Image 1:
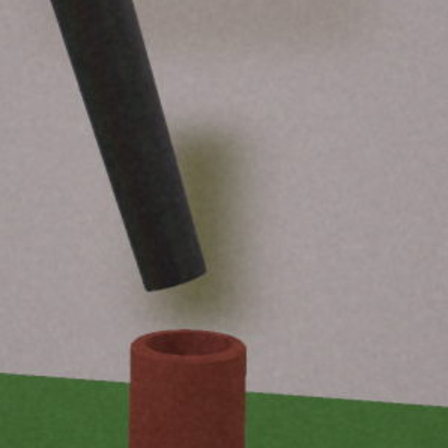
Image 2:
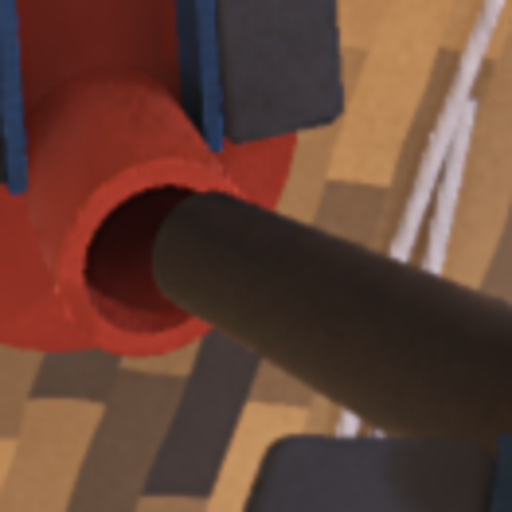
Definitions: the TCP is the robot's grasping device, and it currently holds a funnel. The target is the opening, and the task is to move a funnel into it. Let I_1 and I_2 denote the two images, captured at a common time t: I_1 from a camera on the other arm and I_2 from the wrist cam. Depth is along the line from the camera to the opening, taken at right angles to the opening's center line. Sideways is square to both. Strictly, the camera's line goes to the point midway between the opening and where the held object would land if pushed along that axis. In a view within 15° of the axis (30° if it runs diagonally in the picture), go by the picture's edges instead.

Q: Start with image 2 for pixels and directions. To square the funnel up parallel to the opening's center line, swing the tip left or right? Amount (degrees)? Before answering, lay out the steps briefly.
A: Tip at (202, 247)
30 mm back along its center line: (411, 351)
If it were straight, that would be at (291, 396)
The difference has a component of 128.2 px right
At about 15.03 px/mm, that's 128.2 / 15.03 = 8.5 mm
Its rear end leans asin(8.5 / 30) = 16° that way, so its tip points left
So: 16° right

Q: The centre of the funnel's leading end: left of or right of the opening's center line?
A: Right

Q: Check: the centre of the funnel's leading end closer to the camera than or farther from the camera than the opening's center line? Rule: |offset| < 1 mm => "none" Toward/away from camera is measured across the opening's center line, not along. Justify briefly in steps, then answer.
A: Image 2: tip at (202, 247), opening at (158, 258)
Image 1: tip at (176, 280), opening at (188, 343)
Let g be the gap along the axis, d the offset away from image 2's camera, and s the offset to the right in image 2
s ≈ 3.5 mm
In image 2 it looks 1.2 mm out along the axis: 0.39 g + 0.92 d - 0.02 s = 1.2
In image 1 it looks 8.8 mm out along the axis: 0.97 g + 0.23 d - 0.11 s = 8.8
Solving: g = 10.2 mm, d = -2.9 mm
So: Closer
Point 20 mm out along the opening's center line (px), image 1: (190, 210)
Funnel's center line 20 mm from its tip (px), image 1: (136, 148)
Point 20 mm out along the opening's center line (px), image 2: (205, 347)
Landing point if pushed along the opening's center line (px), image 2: (178, 208)
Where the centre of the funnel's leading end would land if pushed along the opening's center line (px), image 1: (174, 350)
